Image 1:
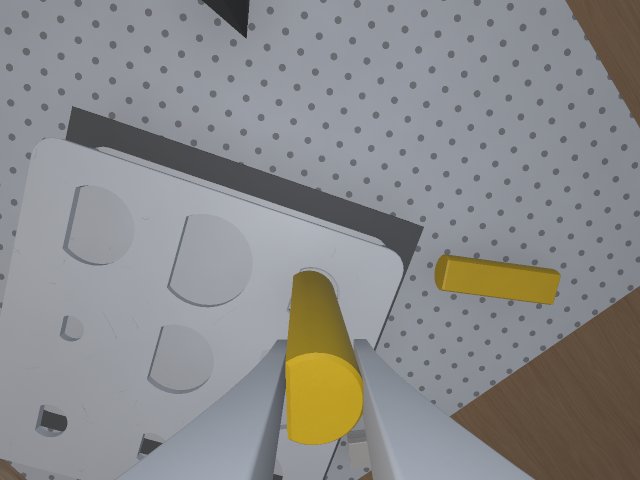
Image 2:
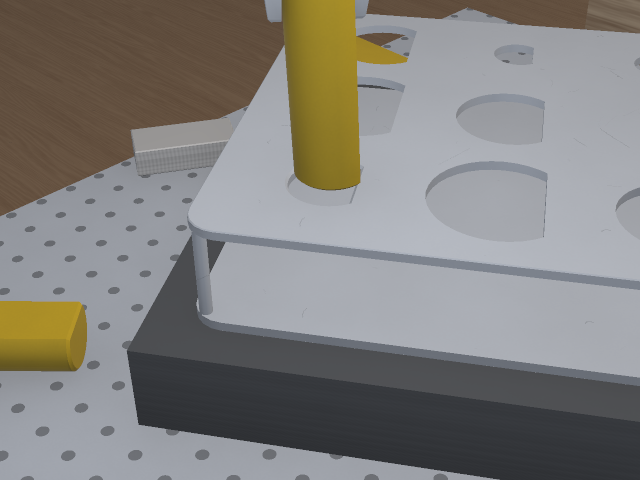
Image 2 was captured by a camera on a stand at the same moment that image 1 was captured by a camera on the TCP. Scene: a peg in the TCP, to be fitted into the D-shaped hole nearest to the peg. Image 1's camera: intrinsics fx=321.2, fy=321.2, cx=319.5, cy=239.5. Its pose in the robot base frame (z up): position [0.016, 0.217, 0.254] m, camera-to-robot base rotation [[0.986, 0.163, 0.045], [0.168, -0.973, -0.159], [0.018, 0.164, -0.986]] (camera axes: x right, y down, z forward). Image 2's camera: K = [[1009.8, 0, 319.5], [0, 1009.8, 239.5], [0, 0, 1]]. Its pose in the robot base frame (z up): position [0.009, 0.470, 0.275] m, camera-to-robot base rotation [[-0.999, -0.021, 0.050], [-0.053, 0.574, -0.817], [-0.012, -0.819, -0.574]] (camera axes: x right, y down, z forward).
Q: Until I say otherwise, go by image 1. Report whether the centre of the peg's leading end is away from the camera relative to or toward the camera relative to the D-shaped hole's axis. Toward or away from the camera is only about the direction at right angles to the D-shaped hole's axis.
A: Toward

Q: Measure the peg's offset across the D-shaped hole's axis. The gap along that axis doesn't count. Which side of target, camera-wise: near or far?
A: Near.

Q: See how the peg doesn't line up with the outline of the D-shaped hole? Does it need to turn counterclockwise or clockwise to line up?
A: clockwise

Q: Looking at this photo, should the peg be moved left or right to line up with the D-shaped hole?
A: It should be moved right.
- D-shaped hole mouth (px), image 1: [310, 295]
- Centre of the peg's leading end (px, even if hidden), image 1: [308, 295]
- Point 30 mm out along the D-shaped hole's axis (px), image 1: [310, 316]
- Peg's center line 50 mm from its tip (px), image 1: [311, 338]
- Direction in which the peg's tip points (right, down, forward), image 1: [-0.06, -0.16, 0.98]
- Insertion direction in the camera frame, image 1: [-0.02, -0.16, 0.99]
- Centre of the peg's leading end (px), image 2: [333, 171]
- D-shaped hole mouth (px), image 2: [329, 181]
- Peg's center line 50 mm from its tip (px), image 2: [327, 41]
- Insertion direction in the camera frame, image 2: [0.01, 0.82, 0.57]
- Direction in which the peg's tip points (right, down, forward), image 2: [0.05, 0.82, 0.58]
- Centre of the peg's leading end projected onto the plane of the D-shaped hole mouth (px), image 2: [333, 184]
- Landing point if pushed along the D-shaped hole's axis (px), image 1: [308, 291]

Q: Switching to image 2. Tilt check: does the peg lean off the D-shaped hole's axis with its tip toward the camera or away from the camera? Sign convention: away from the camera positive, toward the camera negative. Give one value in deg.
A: 0

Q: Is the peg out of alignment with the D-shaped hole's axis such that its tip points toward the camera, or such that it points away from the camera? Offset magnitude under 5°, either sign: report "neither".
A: neither
